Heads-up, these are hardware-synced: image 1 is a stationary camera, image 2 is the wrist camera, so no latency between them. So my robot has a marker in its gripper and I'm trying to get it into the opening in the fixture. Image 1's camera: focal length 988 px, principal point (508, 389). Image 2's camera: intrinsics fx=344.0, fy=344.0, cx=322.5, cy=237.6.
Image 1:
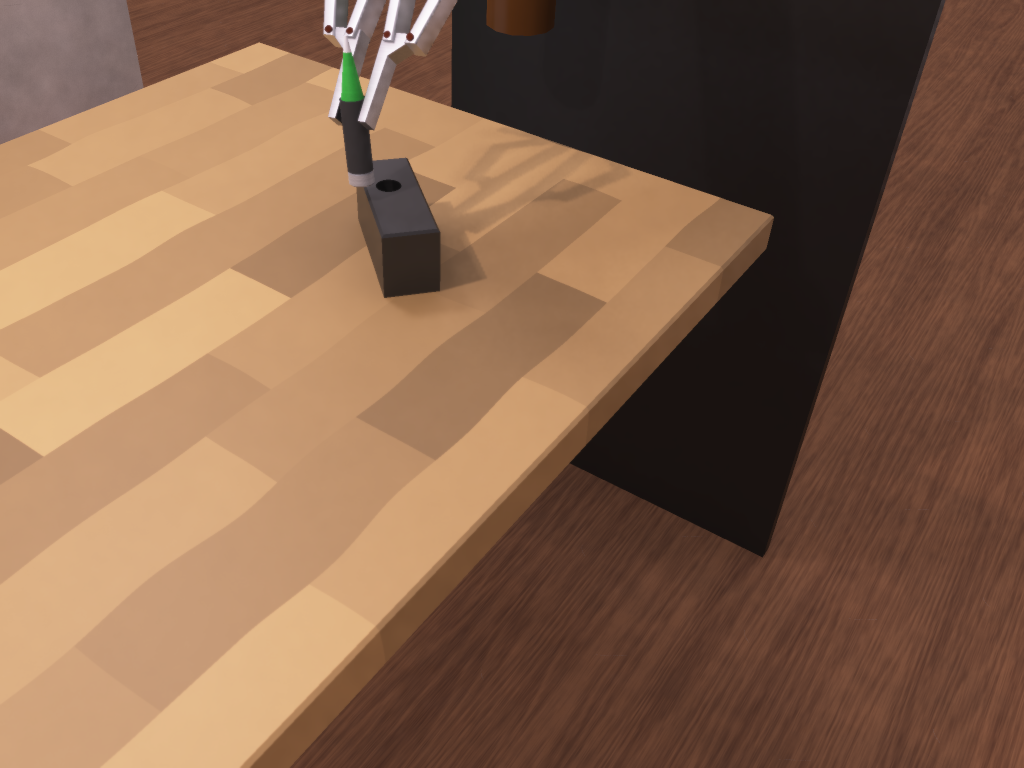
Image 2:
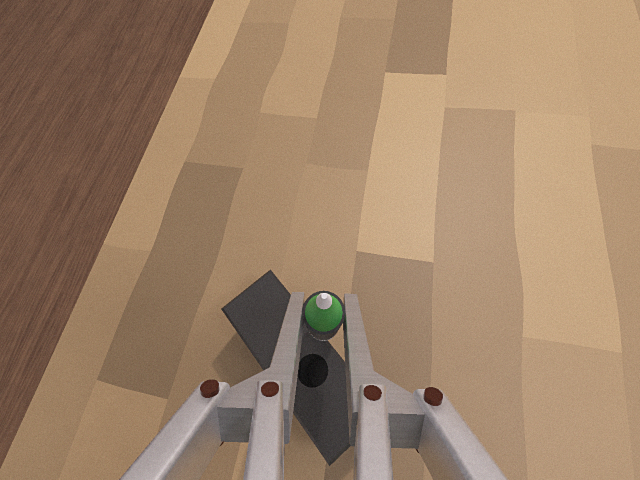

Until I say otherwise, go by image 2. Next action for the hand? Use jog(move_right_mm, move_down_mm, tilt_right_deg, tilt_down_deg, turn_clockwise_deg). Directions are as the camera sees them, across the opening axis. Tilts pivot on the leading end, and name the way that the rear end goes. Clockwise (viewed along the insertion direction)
jog(-6.5, 20.7, -6, -4, 0)
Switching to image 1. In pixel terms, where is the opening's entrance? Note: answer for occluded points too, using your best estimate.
(388, 185)
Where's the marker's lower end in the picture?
(362, 183)
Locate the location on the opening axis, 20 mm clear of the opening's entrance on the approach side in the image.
(387, 156)
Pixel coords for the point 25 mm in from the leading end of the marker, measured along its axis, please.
(357, 143)
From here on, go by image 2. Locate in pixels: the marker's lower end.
(323, 324)
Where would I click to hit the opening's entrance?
(312, 370)
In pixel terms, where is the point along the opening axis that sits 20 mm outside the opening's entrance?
(306, 368)
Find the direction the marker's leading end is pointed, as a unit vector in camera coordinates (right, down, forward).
[0.00, 0.33, 0.95]
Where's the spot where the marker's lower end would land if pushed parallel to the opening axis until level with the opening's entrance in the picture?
(325, 328)
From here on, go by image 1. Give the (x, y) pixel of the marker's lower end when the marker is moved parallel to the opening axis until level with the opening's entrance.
(362, 197)
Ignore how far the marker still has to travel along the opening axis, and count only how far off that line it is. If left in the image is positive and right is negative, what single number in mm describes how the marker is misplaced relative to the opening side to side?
+16.1 mm
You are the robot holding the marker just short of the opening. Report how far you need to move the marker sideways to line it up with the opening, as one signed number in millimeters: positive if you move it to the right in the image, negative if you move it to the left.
+16.1 mm
